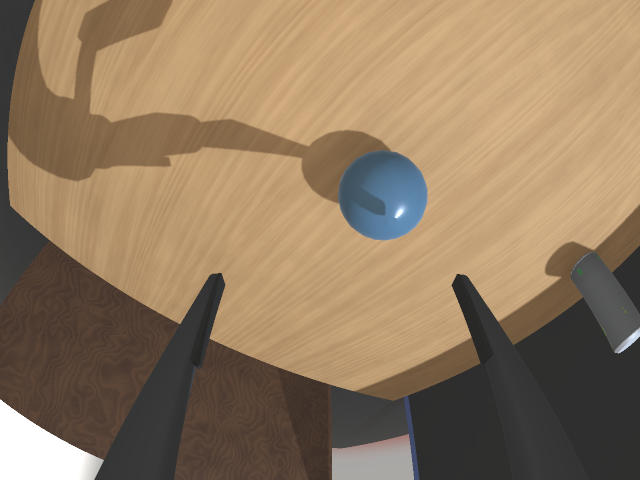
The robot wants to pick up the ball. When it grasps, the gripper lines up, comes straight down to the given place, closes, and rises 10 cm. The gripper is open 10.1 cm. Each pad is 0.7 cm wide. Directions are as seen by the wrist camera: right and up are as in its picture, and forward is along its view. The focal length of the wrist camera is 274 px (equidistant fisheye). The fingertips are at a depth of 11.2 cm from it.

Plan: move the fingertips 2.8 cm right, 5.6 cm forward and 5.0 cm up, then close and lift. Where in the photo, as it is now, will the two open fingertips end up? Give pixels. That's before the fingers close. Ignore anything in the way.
(299, 185) and (450, 191)

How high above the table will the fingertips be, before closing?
2.6 cm

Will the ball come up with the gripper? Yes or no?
Yes

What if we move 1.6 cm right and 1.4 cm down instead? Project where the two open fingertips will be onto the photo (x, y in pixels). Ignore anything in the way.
(259, 313) and (479, 307)

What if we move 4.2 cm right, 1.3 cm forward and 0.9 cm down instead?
(321, 296) and (504, 289)
